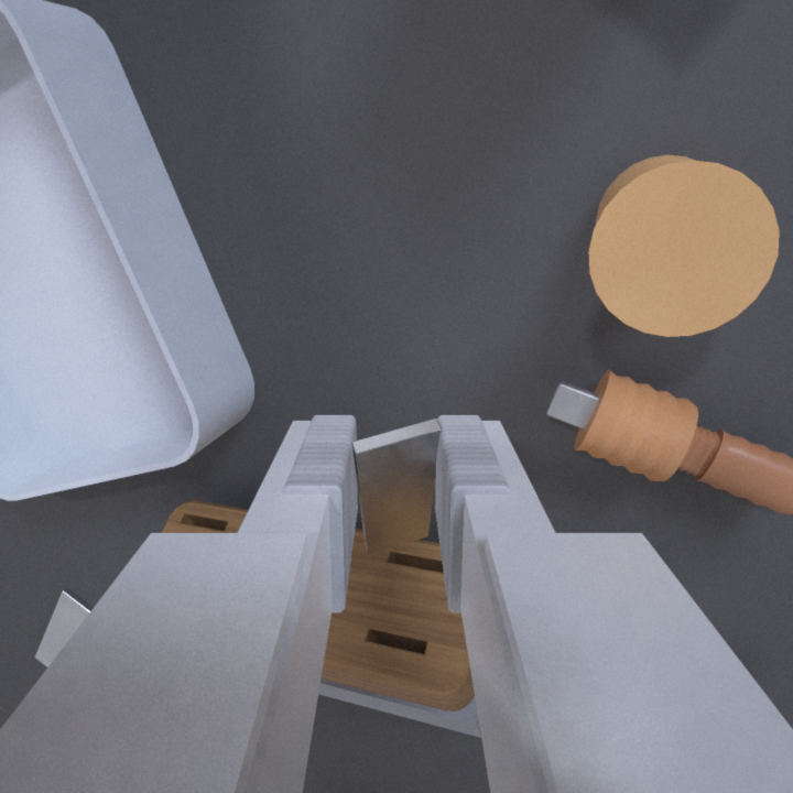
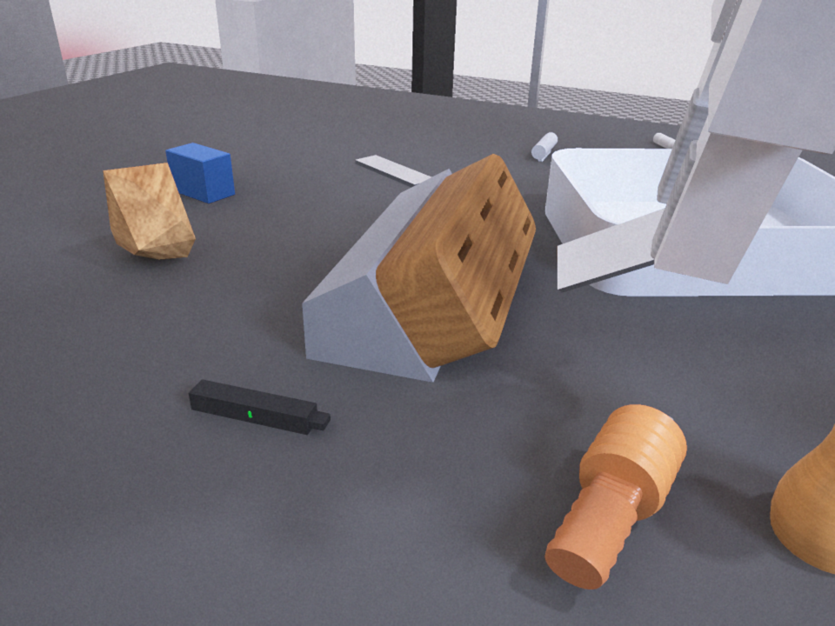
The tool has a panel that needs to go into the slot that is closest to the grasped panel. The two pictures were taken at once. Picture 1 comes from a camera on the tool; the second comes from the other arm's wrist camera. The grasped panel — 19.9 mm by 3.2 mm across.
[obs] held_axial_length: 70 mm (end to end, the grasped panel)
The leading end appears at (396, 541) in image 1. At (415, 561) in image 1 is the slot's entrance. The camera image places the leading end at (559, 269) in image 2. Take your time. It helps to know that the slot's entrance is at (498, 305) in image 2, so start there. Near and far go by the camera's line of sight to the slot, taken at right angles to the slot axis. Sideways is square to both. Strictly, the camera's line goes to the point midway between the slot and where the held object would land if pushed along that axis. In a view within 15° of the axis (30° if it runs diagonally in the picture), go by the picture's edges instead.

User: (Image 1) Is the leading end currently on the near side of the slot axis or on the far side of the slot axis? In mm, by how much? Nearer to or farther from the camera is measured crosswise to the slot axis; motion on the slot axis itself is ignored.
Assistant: near side, 4.5 mm
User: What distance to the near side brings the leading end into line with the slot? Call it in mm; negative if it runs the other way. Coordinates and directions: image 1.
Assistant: -4.5
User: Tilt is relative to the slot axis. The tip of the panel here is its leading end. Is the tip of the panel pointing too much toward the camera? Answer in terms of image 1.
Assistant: No
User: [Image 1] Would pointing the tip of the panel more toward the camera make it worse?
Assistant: No
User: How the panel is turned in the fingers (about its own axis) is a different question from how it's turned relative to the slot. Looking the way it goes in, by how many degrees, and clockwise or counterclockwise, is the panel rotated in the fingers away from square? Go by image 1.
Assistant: It's rotated 18° counterclockwise away from square.
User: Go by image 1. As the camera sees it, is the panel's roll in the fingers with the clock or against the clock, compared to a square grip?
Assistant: against the clock
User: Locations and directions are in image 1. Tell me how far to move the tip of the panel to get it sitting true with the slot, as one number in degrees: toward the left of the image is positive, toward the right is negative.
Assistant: -8°
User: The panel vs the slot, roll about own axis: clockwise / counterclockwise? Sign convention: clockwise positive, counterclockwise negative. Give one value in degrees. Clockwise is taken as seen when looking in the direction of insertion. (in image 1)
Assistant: -33
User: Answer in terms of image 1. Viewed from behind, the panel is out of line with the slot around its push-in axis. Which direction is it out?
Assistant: Counterclockwise
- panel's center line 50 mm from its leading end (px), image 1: (396, 473)
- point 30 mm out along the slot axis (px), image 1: (400, 525)
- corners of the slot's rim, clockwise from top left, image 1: (390, 550), (445, 560), (442, 572), (387, 561)
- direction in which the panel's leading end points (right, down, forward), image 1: [0.00, 0.54, 0.84]
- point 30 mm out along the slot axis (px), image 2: (564, 280)
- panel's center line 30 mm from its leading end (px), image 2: (630, 245)
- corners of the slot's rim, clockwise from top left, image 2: (500, 290), (504, 298), (496, 321), (491, 313)
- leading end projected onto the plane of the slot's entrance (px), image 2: (492, 295)
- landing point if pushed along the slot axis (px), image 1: (412, 575)
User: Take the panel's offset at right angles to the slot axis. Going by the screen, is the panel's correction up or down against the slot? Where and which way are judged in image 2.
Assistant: The correction is down on the screen.
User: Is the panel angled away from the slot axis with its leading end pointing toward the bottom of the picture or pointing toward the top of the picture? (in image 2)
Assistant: up
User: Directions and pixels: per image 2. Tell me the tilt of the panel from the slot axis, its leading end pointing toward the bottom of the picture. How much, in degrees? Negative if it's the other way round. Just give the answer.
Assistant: -3
